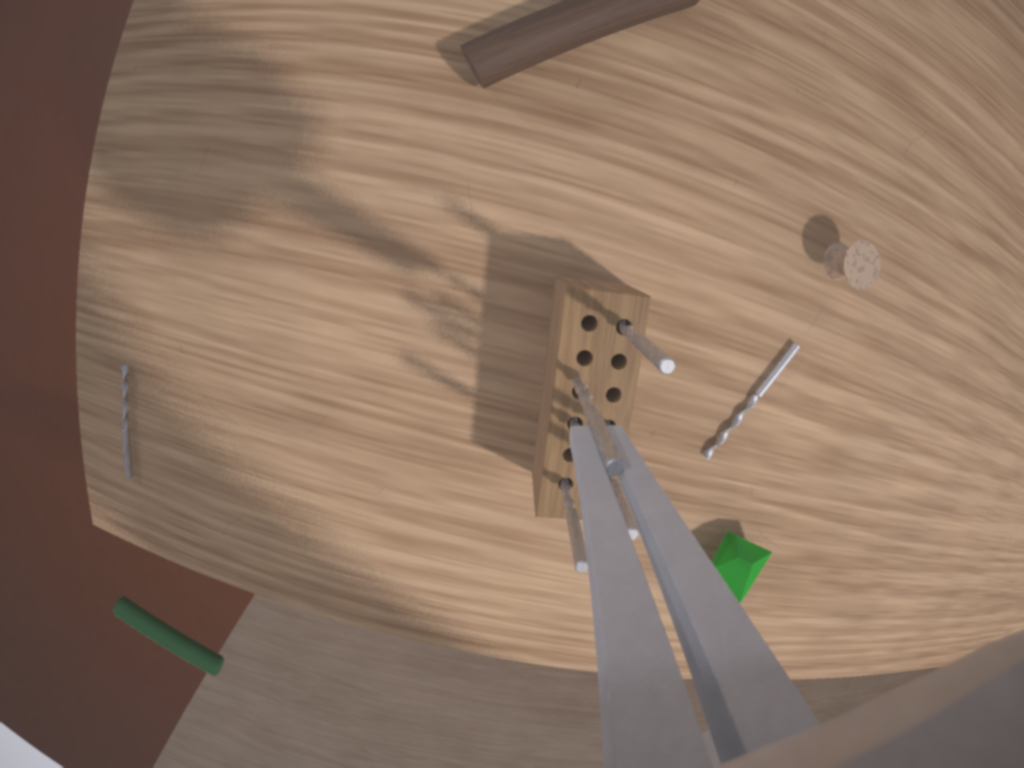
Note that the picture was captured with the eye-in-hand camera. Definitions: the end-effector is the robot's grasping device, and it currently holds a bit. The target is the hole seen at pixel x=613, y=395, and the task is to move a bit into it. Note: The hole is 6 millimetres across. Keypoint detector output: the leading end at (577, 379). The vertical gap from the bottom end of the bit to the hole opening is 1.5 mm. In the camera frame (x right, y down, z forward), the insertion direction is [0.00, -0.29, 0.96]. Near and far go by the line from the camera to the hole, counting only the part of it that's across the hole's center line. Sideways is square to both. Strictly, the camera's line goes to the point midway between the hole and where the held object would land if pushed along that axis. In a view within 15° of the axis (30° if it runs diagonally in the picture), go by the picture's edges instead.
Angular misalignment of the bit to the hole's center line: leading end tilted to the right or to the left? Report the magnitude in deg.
0.0°
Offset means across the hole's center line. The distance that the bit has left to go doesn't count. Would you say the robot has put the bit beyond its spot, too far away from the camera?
No
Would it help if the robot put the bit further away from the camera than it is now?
Yes
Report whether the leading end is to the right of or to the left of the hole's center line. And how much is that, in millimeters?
Left, 9 mm
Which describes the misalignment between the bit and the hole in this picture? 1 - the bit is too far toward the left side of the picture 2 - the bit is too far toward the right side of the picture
1
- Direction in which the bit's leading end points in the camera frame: [0.00, -0.29, 0.96]
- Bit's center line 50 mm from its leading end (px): (601, 434)
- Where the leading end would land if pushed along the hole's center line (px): (577, 378)
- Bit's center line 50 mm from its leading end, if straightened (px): (601, 434)
